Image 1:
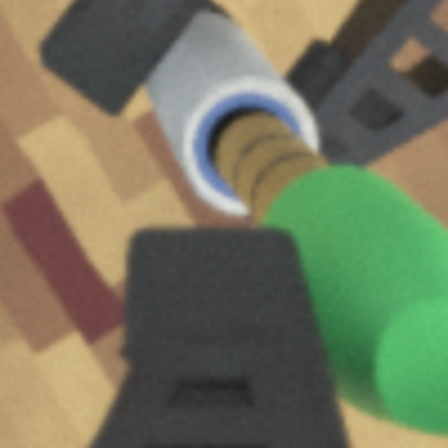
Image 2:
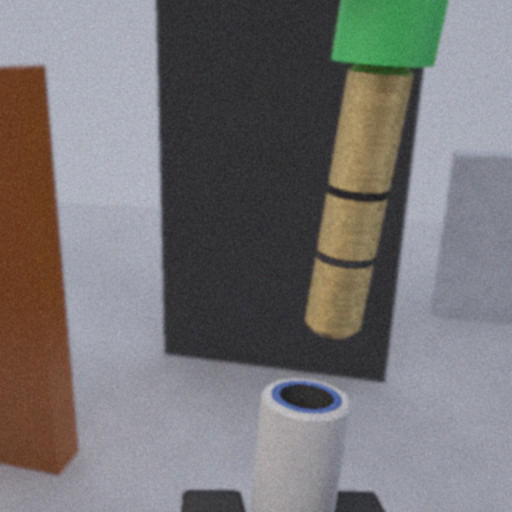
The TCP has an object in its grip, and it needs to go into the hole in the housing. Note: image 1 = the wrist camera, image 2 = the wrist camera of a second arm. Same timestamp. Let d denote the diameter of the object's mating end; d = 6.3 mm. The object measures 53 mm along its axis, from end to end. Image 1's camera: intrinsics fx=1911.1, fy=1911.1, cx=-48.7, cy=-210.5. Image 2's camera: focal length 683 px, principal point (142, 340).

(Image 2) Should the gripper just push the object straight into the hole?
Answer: No. Tilt the object's rear end 2 degrees to the left and 2 degrees further from the camera, pivoting on its leading end. Shift the object 0.0019 m to the left. Then push it straight in.
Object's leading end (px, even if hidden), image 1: (257, 154)
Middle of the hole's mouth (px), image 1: (248, 147)
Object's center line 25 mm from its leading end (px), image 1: (324, 231)
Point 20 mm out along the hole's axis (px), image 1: (292, 217)
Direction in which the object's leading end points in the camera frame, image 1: [0.00, 0.00, 1.00]
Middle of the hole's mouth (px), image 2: (306, 396)
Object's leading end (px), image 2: (331, 330)
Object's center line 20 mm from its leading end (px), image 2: (363, 162)
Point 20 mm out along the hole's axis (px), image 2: (326, 243)
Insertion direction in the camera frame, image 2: [-0.02, 0.92, 0.39]
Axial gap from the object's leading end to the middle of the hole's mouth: 0.0095 m
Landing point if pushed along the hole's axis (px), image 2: (321, 400)
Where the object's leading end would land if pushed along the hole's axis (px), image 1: (239, 125)
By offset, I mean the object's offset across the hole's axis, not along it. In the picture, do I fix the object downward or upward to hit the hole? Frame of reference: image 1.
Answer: Fix it downward in the picture.
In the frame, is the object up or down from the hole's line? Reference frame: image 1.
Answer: It's up from the line in the frame.
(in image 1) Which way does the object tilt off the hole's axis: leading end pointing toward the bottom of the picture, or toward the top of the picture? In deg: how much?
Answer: Down, 3 degrees
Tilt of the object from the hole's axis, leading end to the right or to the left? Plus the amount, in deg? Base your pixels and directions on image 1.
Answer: 0 degrees
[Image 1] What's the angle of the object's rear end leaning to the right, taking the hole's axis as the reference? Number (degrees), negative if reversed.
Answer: 0
